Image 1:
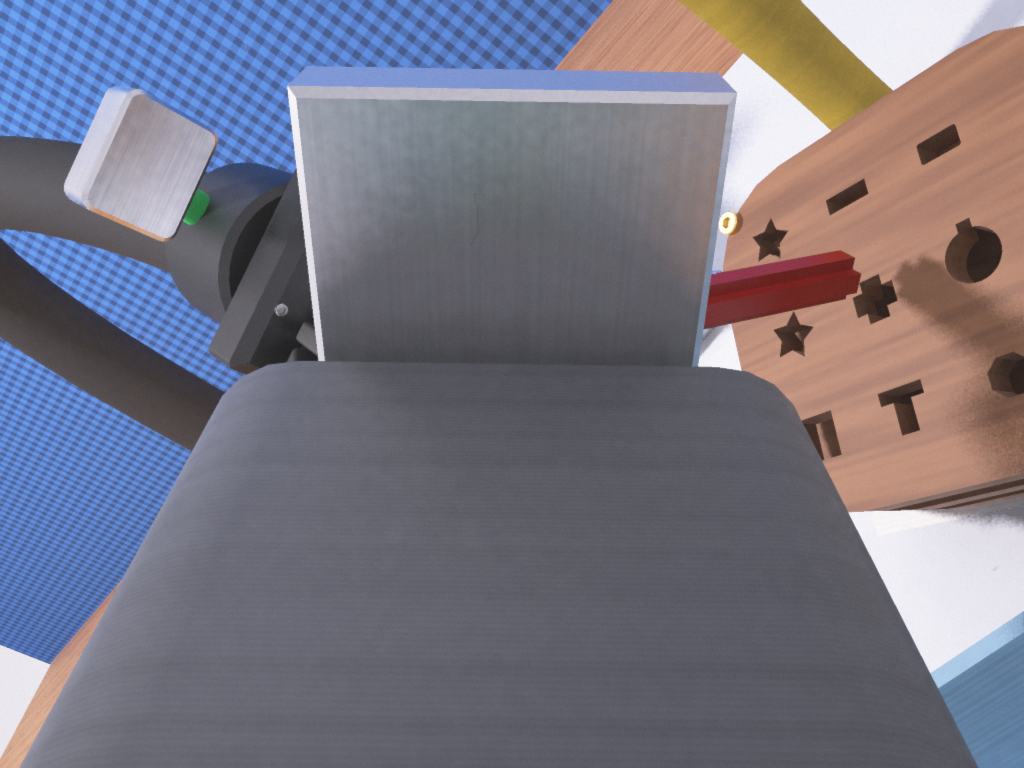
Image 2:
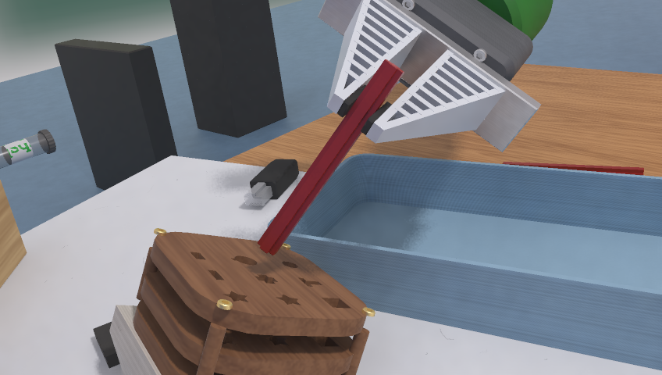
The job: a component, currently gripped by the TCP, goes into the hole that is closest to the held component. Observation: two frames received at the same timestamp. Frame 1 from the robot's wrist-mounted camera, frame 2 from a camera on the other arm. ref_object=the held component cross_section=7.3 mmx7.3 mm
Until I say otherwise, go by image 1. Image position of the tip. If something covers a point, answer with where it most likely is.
(844, 274)

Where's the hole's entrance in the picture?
(874, 299)

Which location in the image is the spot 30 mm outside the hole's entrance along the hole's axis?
(755, 276)

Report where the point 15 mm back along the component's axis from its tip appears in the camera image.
(769, 289)

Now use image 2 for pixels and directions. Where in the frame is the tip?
(266, 248)

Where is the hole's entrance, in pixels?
(266, 279)

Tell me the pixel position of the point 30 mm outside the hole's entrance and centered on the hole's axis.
(289, 199)

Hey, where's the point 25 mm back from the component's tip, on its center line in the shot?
(305, 193)

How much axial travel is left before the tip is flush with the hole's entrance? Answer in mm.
10.5 mm

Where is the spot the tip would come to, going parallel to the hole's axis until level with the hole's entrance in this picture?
(258, 276)

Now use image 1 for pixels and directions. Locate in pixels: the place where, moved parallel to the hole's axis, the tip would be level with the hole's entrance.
(882, 282)

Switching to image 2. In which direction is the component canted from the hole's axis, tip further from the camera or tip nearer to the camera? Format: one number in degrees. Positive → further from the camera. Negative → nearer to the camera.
9

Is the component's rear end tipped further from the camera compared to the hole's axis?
no

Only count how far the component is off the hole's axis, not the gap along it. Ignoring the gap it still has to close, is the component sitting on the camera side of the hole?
No

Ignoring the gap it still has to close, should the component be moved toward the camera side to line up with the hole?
Yes

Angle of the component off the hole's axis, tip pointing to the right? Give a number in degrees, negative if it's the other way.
-17

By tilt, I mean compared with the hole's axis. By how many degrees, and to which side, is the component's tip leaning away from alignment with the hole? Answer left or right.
17 degrees, left

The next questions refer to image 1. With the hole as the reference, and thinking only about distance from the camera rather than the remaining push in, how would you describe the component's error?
Closer to the camera than the target

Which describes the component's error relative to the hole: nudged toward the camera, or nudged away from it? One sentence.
It's nudged toward the camera.
